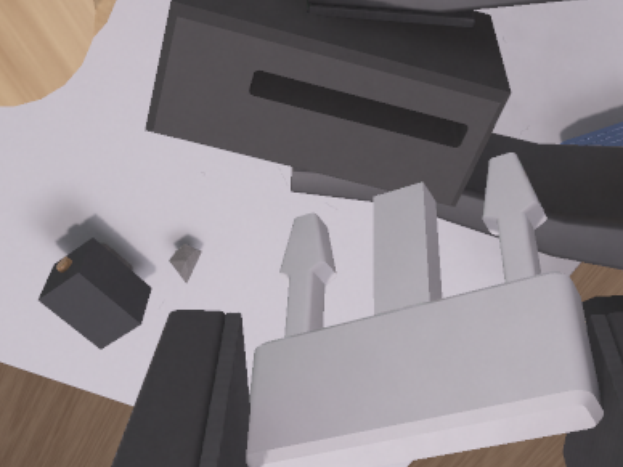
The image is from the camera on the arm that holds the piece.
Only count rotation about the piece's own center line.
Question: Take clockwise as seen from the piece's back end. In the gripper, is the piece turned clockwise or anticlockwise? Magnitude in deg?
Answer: anticlockwise, 26.2°

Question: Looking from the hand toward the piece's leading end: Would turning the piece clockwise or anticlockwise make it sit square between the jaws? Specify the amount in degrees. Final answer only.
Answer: clockwise, 26.2°

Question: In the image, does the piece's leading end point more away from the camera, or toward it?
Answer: away

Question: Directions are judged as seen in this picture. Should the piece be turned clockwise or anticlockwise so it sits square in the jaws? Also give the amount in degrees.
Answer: clockwise, 26.2°
